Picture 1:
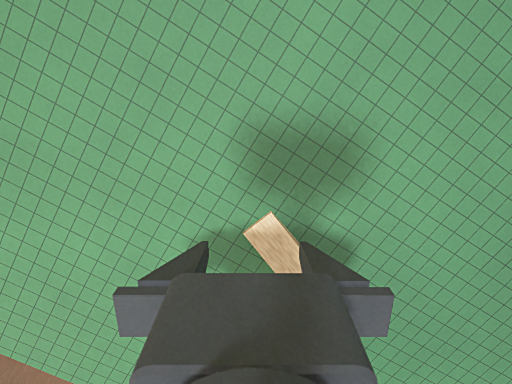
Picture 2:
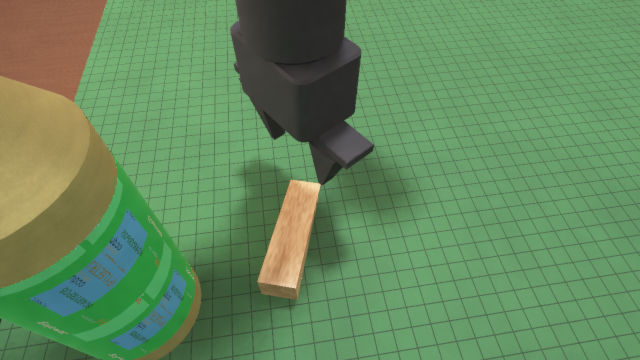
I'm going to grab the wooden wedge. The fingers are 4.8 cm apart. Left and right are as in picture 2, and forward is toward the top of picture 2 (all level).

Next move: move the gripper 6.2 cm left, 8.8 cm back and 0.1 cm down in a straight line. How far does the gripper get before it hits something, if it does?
About 7.5 cm
